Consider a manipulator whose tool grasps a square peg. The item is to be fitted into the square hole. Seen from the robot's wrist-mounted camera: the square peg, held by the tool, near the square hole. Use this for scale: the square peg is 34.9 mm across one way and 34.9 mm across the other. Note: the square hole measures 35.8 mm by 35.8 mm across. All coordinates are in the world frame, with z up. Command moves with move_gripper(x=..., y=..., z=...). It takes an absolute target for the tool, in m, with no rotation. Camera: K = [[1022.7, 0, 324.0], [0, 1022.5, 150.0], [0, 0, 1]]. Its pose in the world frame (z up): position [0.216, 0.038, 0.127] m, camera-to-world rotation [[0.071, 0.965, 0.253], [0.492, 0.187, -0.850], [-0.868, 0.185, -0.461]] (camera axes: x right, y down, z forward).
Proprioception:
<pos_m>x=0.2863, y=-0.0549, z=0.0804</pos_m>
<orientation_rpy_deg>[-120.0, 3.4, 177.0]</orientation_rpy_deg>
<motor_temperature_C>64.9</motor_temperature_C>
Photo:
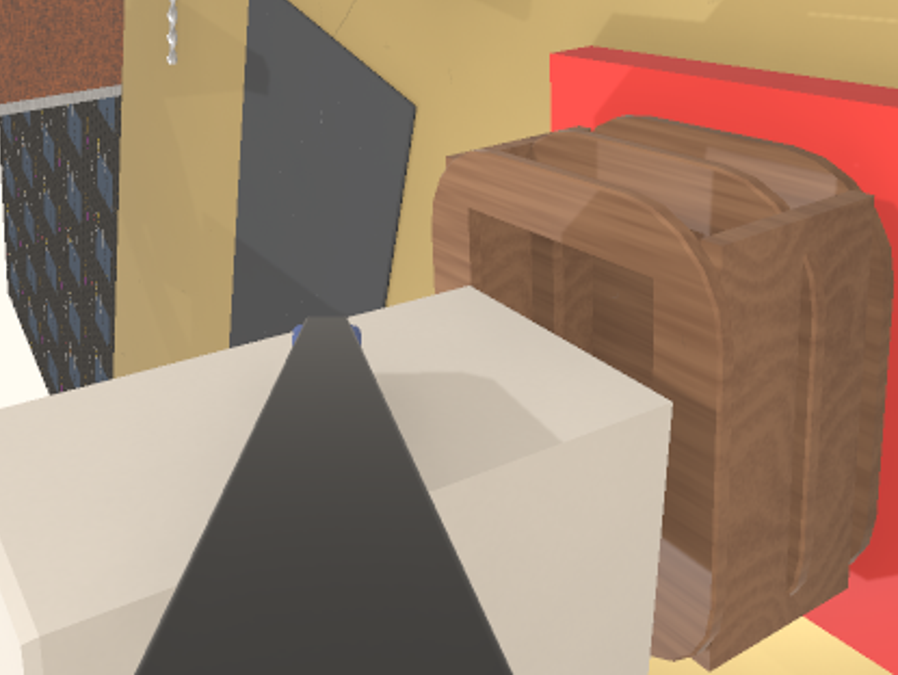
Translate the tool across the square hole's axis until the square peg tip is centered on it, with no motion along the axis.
move_gripper(x=0.2805, y=-0.0670, z=0.0804)
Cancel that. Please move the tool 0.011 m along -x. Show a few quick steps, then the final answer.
Now at x=0.2863, y=-0.0549, z=0.0804
Move by x=-0.0110, y=0.0000, z=0.0000
x: 0.2863 - 0.0110 = 0.2753
y: -0.0549 + 0.0000 = -0.0549
z: 0.0804 + 0.0000 = 0.0804
Final answer: move_gripper(x=0.2753, y=-0.0549, z=0.0804)
